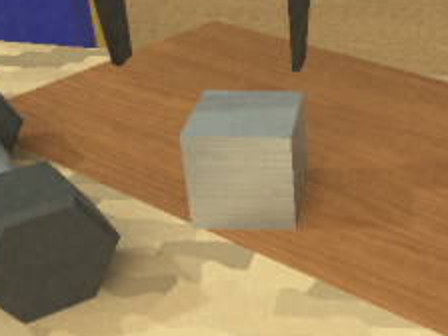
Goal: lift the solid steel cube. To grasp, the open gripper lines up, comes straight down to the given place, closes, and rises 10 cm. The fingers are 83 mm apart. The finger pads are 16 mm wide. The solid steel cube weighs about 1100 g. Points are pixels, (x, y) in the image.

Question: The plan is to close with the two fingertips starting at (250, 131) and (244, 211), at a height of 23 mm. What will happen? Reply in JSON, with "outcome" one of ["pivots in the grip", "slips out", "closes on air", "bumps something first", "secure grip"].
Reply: {"outcome": "secure grip"}
